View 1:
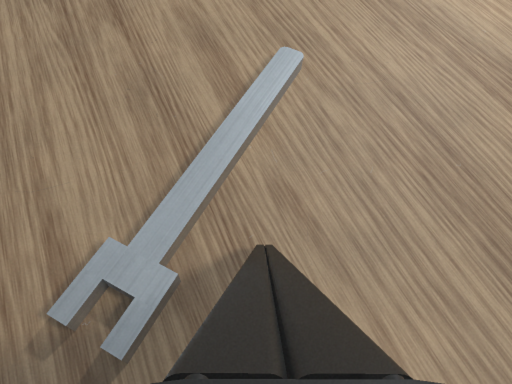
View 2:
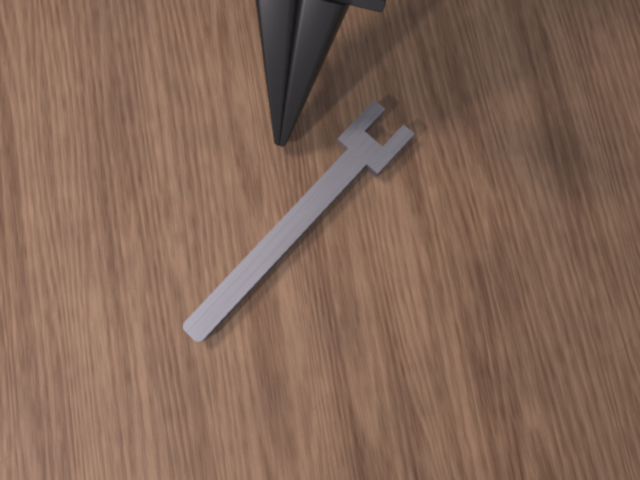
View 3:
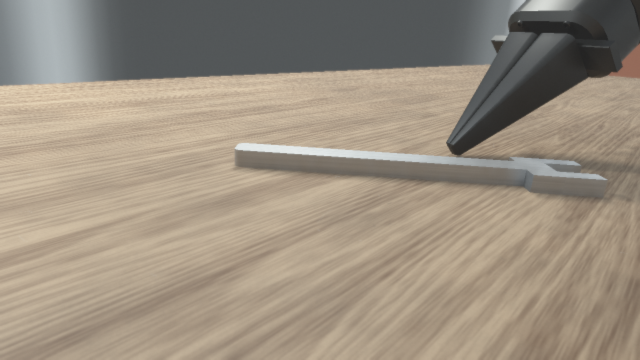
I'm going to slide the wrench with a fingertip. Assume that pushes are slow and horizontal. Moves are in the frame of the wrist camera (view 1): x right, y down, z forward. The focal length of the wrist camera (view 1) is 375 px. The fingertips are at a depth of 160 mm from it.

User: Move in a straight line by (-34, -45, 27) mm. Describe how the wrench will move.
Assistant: It slides along with almost no turn.

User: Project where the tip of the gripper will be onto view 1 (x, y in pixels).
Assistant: (194, 153)

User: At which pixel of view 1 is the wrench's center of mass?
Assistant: (206, 175)

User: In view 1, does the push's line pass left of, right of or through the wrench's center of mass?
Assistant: Through it

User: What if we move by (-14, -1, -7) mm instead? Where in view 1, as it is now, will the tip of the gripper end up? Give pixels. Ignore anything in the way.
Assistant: (229, 255)
